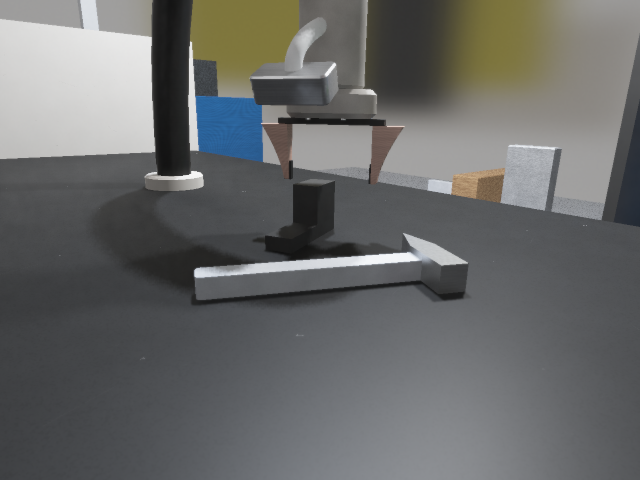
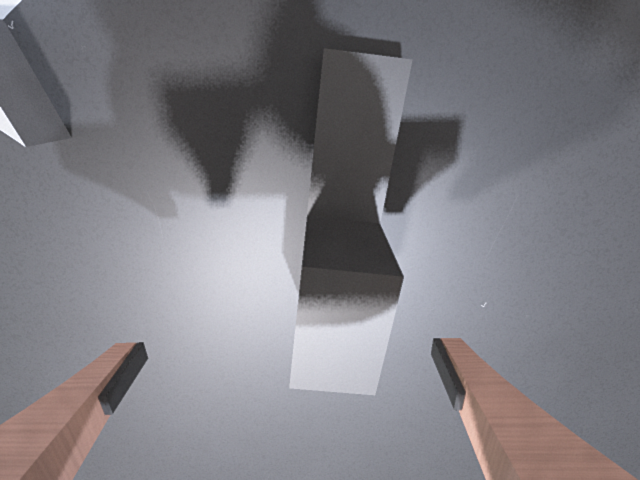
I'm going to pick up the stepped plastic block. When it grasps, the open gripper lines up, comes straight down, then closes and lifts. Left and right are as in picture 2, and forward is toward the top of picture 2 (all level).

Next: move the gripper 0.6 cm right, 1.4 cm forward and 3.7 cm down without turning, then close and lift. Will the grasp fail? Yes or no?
No

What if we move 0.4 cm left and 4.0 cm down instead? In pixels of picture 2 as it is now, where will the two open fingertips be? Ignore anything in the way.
[185, 277] and [389, 274]

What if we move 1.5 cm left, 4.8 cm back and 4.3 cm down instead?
[179, 366] and [354, 364]
